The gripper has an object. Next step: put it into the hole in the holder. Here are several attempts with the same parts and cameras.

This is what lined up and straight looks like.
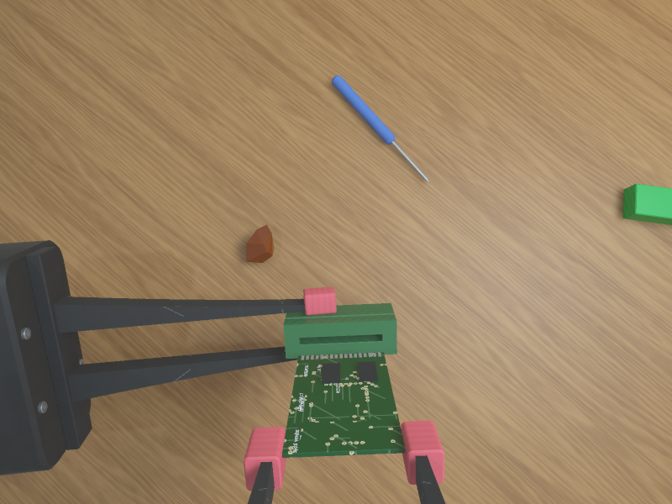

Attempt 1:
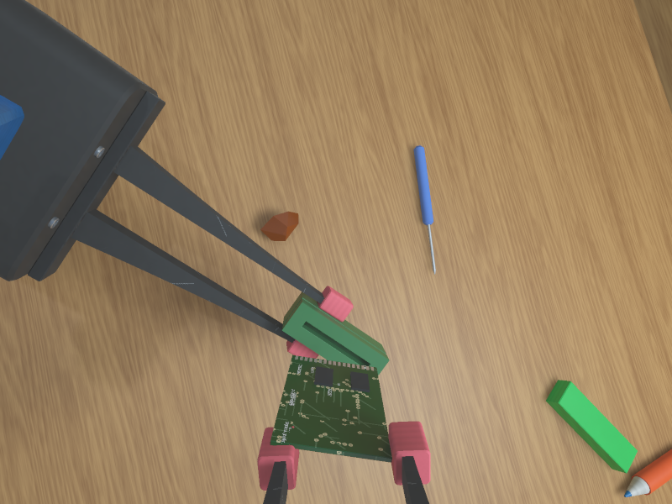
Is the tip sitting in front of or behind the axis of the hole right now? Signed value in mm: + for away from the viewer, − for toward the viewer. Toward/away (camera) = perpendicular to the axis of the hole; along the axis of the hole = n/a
-1.6
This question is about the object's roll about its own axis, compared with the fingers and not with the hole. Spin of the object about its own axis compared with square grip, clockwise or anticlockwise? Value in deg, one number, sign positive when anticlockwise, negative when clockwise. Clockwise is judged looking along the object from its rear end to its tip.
-11
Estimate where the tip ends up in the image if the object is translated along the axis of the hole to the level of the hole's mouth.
(331, 343)

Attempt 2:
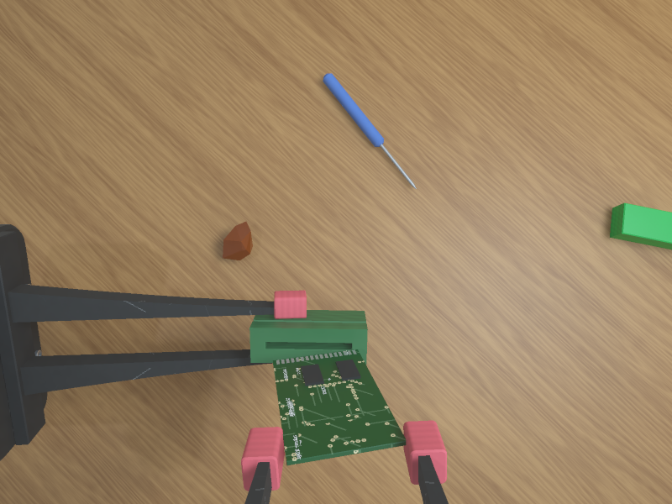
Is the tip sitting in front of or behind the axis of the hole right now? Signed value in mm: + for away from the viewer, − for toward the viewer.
0.3
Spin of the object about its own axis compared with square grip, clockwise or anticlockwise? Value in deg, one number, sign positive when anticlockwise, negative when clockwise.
0
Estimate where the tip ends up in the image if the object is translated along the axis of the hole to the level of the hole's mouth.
(316, 347)

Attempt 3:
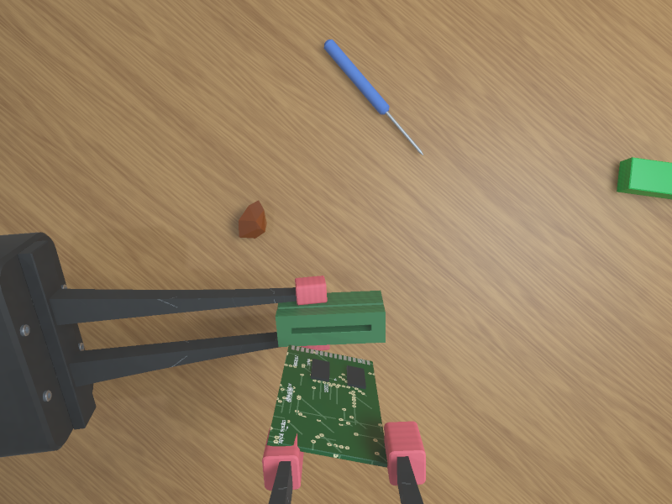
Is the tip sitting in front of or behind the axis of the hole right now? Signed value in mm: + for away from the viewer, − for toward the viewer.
-2.1
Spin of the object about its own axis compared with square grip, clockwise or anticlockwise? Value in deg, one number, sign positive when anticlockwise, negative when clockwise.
-15
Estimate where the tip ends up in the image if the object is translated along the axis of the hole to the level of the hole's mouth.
(330, 325)

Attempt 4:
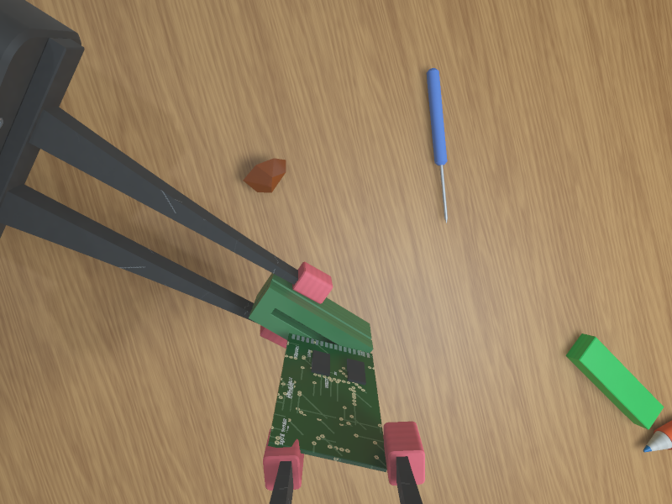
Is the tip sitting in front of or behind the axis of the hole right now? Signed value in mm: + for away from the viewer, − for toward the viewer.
4.4
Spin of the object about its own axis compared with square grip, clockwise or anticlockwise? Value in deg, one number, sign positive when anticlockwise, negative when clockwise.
-18
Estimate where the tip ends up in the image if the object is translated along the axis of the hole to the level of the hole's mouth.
(330, 344)

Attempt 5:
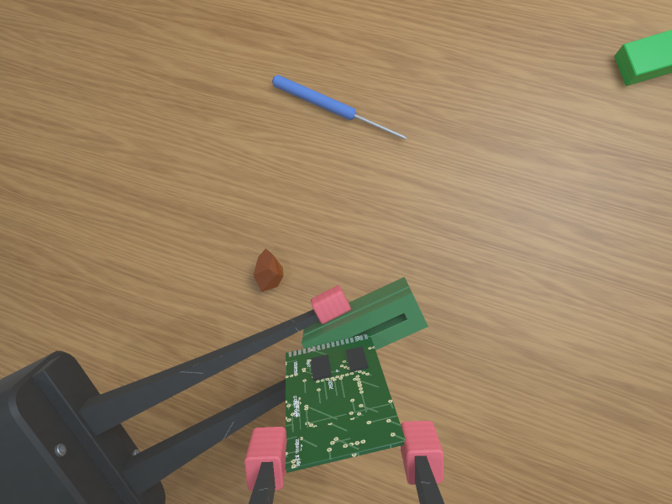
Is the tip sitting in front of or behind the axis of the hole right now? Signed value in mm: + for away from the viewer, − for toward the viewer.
2.4
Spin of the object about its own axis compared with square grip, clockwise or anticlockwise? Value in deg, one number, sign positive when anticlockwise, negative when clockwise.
9
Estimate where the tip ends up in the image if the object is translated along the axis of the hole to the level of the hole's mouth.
(328, 342)

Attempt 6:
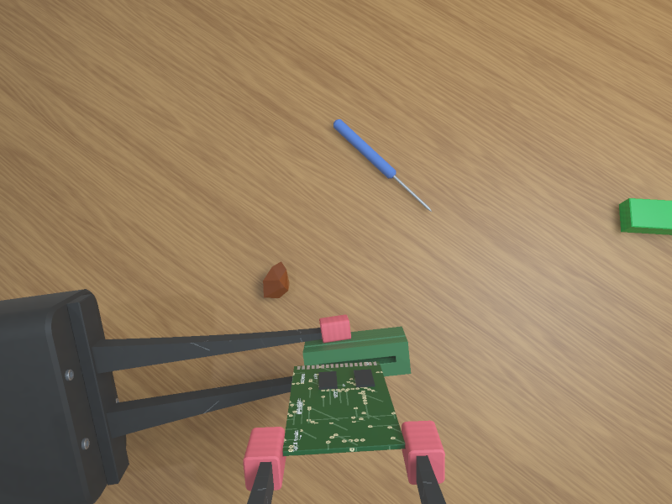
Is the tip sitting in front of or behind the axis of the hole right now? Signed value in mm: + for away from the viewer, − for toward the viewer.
-11.0
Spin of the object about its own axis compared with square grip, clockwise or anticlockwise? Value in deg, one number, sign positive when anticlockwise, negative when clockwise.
0
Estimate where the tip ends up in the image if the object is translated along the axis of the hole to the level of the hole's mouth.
(337, 342)

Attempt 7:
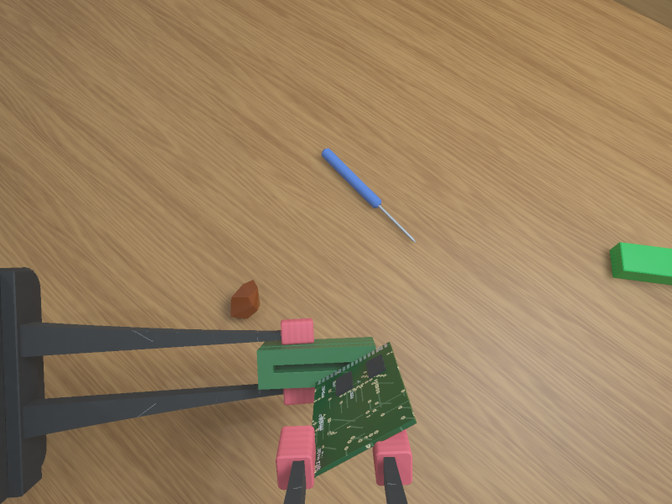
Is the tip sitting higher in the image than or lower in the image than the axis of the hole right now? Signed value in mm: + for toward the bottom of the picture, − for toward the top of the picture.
-2.2
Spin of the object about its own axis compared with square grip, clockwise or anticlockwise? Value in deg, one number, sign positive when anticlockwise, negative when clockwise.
28
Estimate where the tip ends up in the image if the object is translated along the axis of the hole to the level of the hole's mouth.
(352, 362)
